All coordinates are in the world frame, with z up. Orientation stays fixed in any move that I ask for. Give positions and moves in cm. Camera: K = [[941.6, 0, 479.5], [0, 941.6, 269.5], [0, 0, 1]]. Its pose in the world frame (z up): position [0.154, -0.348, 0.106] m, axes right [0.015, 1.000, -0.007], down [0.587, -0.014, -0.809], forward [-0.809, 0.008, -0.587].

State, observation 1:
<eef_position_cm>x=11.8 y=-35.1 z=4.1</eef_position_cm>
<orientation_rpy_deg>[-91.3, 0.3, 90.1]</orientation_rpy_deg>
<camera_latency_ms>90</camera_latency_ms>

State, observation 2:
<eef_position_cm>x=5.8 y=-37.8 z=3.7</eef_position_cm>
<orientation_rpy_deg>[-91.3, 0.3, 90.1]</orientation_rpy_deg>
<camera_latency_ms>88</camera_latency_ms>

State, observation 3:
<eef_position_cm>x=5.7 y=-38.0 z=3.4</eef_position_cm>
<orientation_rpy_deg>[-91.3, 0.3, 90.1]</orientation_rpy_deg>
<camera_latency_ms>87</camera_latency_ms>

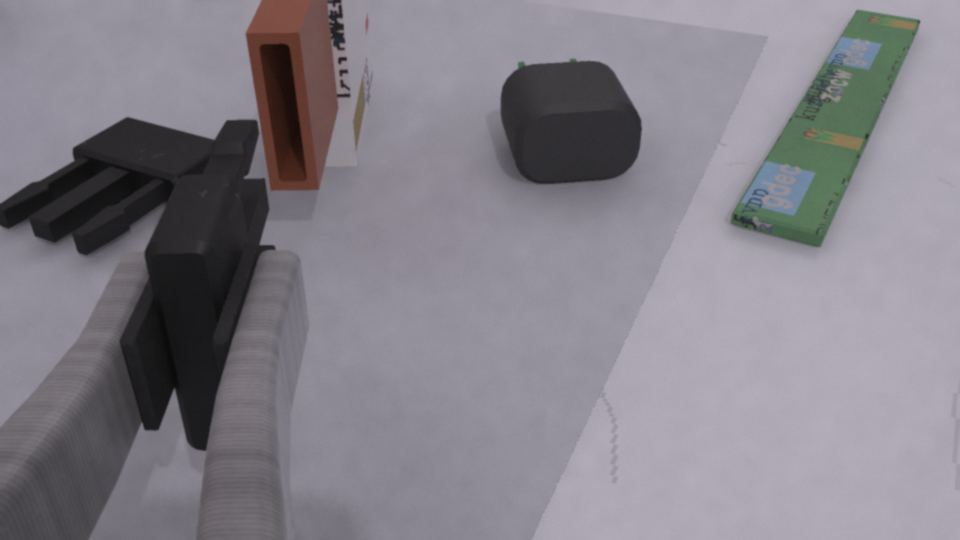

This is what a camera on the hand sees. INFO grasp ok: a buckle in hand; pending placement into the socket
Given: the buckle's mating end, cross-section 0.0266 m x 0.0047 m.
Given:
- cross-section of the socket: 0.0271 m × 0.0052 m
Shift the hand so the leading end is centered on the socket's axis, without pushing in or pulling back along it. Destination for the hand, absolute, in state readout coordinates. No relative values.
x=5.7 y=-38.0 z=3.2

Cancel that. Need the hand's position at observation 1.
x=11.8 y=-35.1 z=4.1
